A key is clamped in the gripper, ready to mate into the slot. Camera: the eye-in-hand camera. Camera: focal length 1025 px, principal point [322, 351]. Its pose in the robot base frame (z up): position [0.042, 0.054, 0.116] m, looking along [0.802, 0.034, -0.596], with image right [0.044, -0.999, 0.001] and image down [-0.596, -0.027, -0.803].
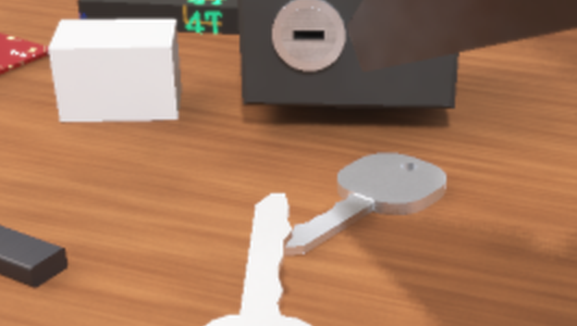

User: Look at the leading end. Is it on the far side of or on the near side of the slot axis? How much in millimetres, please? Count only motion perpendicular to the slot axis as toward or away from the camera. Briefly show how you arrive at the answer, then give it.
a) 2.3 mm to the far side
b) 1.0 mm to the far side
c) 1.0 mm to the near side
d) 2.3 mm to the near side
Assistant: Leading end at [278, 197], slot at [308, 35]
Gap along the axis ≈ 80.1 mm
Pushed straight in, it lands at [304, 44]
Its miss has a component of 9.2 px to the far side
Scale that way ≈ 3.97 px/mm
Offset = 9.2 / 3.97 = 2.3 mm
Answer: a
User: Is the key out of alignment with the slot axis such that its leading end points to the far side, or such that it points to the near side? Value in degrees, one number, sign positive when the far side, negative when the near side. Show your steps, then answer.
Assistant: If it were straight, the key would be seen about 28° from end-on
It's seen about 48° from end-on
Its tail end leans 48 - 28 = 20° to the far side, so its leading end points to the near side
Answer: -20
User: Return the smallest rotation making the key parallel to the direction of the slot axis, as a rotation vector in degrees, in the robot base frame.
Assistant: [0, 19, 2]
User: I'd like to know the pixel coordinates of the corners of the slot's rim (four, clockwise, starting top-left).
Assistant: [292, 30], [324, 30], [324, 40], [292, 40]
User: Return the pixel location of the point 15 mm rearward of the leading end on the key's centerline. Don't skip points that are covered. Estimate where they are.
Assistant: [270, 260]
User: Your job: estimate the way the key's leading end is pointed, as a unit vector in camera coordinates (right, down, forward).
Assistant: [0.07, -0.82, 0.56]
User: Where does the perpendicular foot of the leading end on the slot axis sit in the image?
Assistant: [284, 187]
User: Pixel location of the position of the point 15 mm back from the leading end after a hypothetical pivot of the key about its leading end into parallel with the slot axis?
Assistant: [272, 238]
